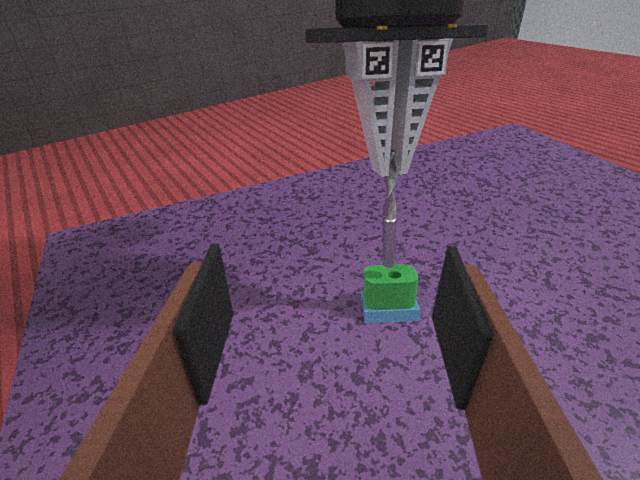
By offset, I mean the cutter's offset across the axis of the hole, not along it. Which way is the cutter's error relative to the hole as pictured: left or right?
Left
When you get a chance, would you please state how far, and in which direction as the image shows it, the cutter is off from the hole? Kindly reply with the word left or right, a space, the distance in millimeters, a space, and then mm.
left 4 mm
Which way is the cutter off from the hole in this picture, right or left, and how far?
Left, 4 mm
